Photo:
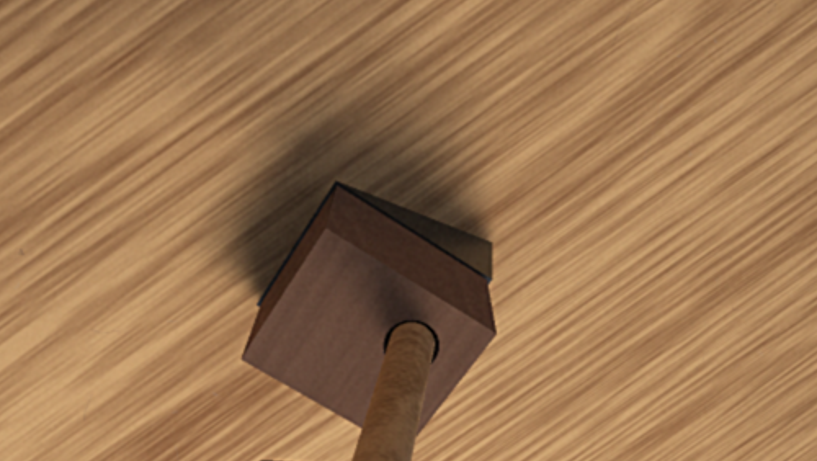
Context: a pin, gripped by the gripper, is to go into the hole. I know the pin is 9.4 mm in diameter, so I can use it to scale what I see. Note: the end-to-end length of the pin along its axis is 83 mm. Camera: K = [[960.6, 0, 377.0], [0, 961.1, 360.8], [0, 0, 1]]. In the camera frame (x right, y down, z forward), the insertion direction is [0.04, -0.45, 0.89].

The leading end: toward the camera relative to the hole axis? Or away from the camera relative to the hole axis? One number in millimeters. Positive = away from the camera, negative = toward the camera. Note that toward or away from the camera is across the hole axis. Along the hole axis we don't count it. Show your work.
Leading end at (412, 342), hole at (411, 345)
Gap along the axis ≈ 0.6 mm
Pushed straight in, it lands at (412, 341)
Its miss has a component of 4.5 px toward the camera
Scale that way ≈ 4.27 px/mm
Offset = 4.5 / 4.27 = 1.1 mm
Answer: -1.1
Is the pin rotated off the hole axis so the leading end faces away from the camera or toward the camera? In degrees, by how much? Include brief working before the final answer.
If it were straight, the pin would be seen about 26° from end-on
It's seen about 23° from end-on
Its back end leans 26 - 23 = 3° toward the camera, so its leading end points away from the camera
Answer: Away, 3°
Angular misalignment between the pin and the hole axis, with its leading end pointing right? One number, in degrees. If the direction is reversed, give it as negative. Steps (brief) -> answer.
Leading end at (412, 342)
30 mm back along its center line: (396, 404)
If it were straight, that would be at (411, 413)
The difference has a component of 15.5 px left
At about 5.48 px/mm, that's 15.5 / 5.48 = 2.8 mm
Its back end leans asin(2.8 / 30) = 5° that way, so its leading end points right
Answer: 5
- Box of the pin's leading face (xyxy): [392, 324, 432, 360]
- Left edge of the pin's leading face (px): (392, 341)
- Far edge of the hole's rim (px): (411, 371)
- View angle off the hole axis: 26°
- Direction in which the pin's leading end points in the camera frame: [0.13, -0.39, 0.91]
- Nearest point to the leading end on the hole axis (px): (411, 347)
